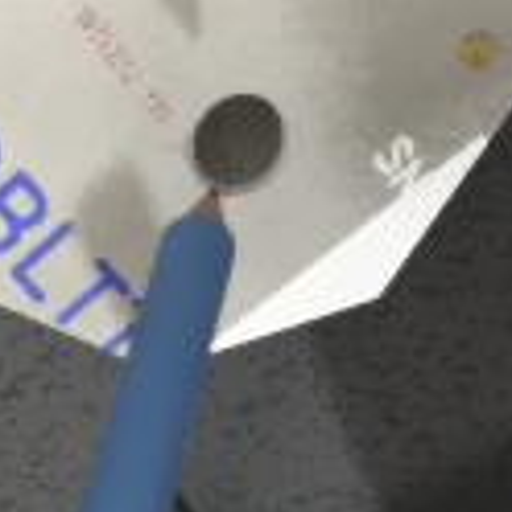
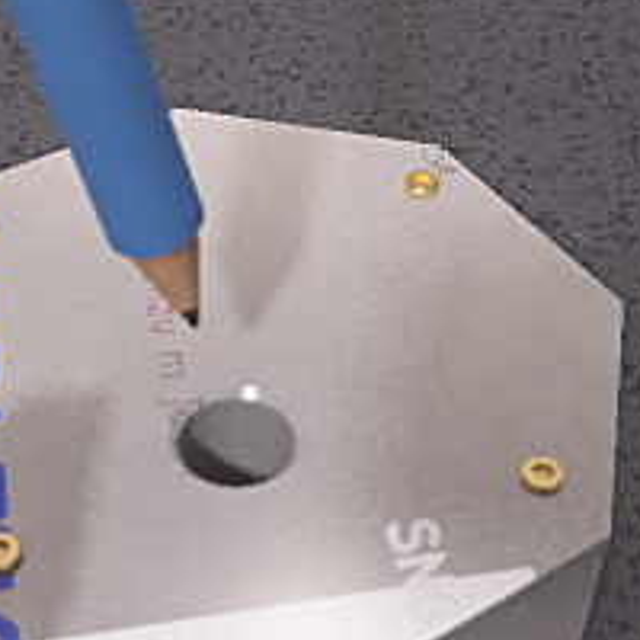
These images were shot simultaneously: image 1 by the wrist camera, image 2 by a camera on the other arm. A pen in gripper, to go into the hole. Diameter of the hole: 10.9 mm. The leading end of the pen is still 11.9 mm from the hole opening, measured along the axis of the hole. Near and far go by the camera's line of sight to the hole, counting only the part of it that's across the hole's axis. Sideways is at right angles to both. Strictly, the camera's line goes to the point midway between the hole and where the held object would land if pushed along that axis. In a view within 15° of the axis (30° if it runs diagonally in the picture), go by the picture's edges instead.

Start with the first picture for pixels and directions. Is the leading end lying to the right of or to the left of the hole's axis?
left

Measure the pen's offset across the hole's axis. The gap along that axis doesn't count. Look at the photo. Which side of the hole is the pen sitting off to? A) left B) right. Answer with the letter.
A

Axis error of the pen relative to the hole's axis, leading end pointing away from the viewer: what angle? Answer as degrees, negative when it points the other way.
-1

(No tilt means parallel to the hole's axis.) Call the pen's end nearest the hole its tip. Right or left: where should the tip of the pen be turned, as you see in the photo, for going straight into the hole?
left
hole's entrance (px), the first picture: (239, 144)
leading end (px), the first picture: (213, 190)
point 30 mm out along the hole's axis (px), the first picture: (272, 269)
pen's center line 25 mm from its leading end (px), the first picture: (177, 323)
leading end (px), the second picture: (195, 325)
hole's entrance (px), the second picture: (237, 435)
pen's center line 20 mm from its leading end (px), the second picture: (124, 143)
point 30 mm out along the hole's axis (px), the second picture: (238, 180)
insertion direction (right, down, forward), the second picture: [-0.04, 0.72, 0.69]
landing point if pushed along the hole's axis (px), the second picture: (197, 417)
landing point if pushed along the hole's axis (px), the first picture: (203, 144)
